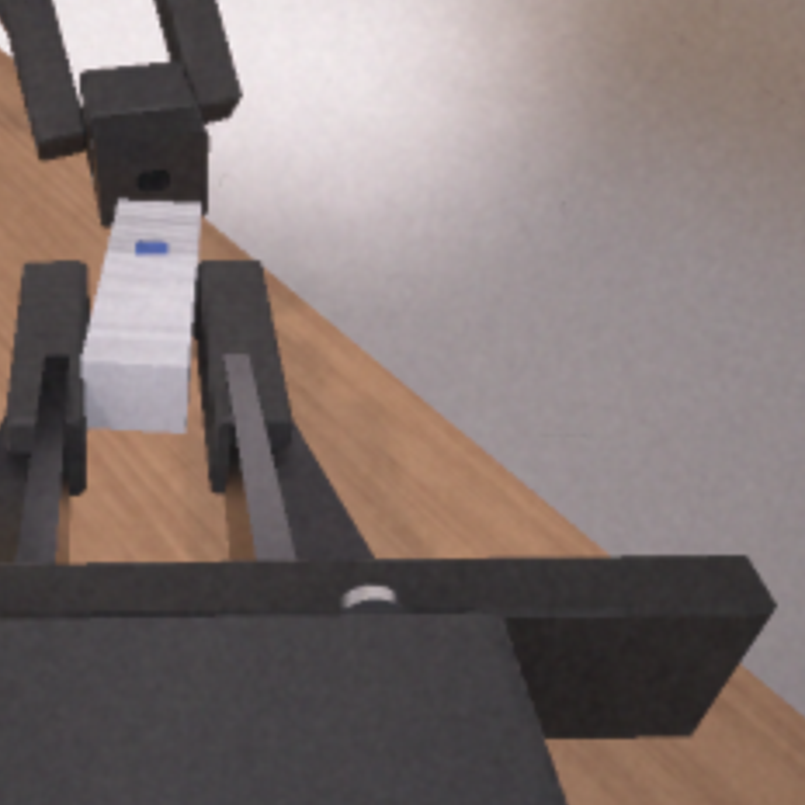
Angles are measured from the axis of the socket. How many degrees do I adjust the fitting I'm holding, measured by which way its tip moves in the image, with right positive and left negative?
-11°
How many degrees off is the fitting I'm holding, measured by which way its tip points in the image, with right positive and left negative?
11°
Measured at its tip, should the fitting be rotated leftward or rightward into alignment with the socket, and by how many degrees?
Leftward, 11°
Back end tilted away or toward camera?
toward
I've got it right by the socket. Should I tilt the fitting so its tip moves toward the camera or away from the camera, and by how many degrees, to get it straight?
Tip toward the camera, 12°
